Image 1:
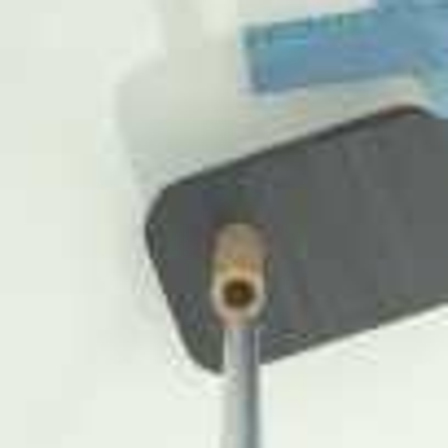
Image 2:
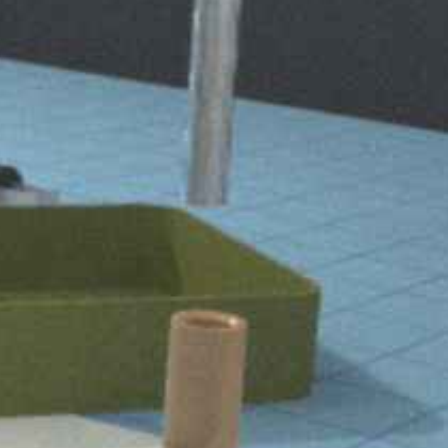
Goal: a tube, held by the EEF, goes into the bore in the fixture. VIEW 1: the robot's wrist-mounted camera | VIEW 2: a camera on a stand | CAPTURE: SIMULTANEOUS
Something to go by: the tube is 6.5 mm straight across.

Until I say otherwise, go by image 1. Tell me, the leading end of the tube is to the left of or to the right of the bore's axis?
Right
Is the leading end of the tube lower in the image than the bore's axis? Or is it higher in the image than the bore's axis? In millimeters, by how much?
2.6 mm lower
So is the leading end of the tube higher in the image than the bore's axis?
No
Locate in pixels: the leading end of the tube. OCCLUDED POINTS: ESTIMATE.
(242, 328)
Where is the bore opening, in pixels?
(237, 295)
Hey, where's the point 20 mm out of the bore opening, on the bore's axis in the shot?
(237, 319)
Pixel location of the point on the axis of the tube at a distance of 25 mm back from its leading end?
(242, 365)
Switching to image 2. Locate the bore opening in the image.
(209, 320)
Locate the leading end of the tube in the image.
(203, 202)
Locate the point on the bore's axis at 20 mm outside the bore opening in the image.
(219, 187)
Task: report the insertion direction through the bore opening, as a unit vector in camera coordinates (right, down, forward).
[-0.06, 0.98, 0.19]
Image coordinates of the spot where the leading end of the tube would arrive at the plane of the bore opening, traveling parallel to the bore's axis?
(194, 316)
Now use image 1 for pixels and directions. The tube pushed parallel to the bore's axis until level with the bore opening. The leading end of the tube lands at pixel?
(242, 306)
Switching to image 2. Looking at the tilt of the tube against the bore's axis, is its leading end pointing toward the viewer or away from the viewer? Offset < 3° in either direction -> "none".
none
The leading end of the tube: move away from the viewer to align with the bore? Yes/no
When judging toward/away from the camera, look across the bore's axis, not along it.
No
